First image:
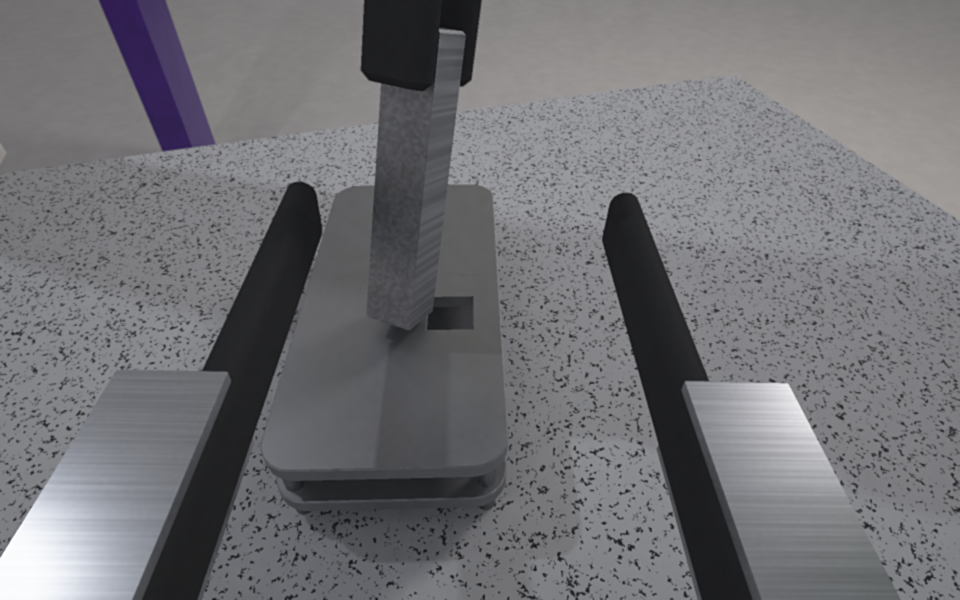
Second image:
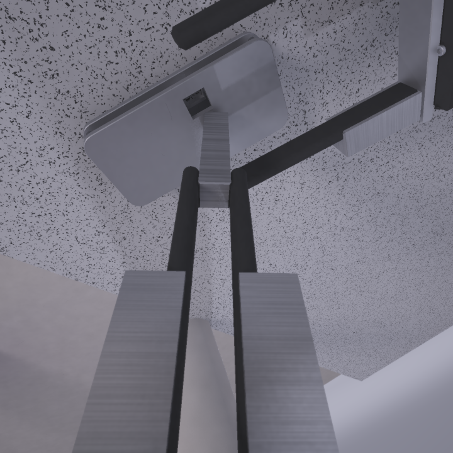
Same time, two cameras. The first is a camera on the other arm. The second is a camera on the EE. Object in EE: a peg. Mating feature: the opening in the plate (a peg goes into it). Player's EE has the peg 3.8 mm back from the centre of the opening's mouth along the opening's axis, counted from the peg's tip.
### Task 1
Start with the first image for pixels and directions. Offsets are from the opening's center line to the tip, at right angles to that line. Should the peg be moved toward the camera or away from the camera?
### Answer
away from the camera

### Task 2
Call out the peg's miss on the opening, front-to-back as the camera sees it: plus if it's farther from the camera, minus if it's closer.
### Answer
-3 mm

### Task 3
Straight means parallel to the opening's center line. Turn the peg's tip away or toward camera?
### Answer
away

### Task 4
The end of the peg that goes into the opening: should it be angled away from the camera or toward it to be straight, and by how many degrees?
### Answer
Away from the camera, 16°

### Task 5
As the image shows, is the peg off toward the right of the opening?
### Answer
No

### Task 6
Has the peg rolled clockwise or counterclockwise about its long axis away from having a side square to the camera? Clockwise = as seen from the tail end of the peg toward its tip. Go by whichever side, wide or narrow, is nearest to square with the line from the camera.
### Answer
clockwise

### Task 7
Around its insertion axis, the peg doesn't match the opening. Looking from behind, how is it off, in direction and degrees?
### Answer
Clockwise by 25°

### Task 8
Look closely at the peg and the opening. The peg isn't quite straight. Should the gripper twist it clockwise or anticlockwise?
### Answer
anticlockwise
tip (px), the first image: x=400, y=315
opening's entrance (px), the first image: x=449, y=312
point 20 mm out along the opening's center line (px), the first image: x=446, y=260
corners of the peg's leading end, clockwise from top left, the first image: x=369, y=317, x=392, y=301, x=429, y=313, x=408, y=330
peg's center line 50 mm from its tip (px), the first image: x=416, y=137
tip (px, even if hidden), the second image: x=216, y=122
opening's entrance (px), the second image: x=198, y=104
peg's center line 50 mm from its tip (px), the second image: x=215, y=165
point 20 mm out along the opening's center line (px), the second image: x=208, y=118
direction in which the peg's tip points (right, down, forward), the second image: [-0.01, -0.66, 0.75]
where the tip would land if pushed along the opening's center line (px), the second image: x=214, y=120
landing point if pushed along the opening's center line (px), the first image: x=401, y=324
